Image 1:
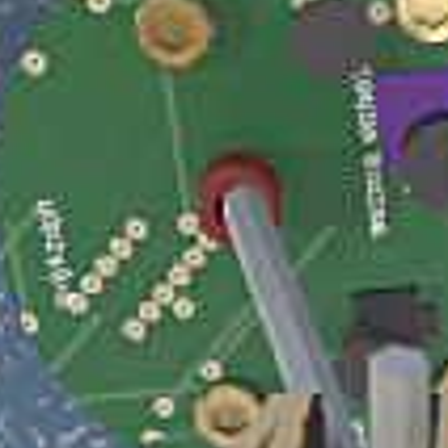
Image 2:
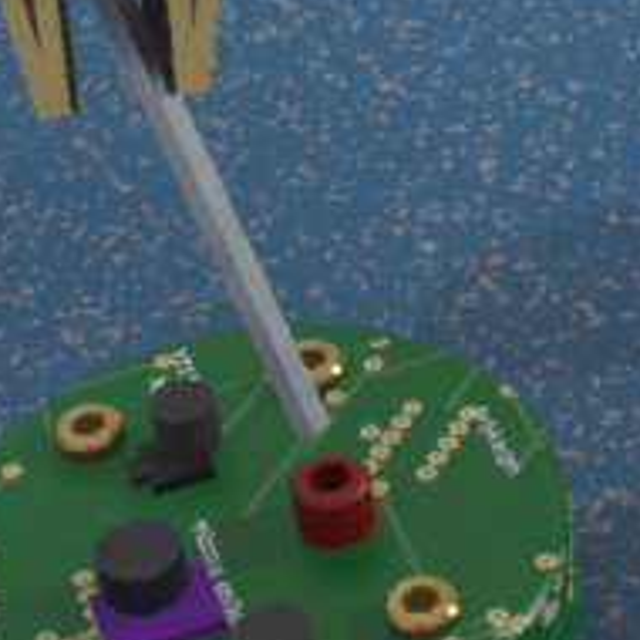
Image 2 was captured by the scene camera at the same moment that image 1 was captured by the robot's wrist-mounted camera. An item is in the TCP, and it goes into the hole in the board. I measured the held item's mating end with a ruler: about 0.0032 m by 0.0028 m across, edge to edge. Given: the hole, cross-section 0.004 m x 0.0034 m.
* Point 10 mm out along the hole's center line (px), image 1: [231, 247]
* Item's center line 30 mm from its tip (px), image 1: [327, 427]
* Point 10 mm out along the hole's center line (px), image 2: [313, 385]
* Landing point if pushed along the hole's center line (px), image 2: [326, 503]
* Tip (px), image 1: [241, 201]
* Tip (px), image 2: [313, 428]
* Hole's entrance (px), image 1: [237, 208]

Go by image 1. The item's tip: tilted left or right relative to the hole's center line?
Left

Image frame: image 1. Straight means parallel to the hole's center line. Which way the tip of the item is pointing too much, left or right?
It points too much to the left.

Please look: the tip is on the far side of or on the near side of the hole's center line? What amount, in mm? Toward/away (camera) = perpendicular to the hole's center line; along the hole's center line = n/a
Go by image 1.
Near side, 3 mm

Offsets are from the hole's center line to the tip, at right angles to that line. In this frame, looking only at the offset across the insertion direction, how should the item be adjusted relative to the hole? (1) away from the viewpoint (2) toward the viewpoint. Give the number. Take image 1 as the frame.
1
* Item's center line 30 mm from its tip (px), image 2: [166, 111]

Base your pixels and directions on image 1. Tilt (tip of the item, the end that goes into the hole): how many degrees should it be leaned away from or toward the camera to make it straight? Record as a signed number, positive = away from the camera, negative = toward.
10°

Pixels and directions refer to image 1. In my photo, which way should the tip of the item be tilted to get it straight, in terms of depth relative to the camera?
Away from the camera

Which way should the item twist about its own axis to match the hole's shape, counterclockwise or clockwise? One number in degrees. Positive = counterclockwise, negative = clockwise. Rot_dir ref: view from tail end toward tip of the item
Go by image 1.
+5
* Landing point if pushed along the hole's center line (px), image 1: [246, 171]
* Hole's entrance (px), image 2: [329, 477]
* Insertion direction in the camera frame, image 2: [0.08, 0.81, 0.58]

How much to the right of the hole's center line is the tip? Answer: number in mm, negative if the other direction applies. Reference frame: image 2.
-1
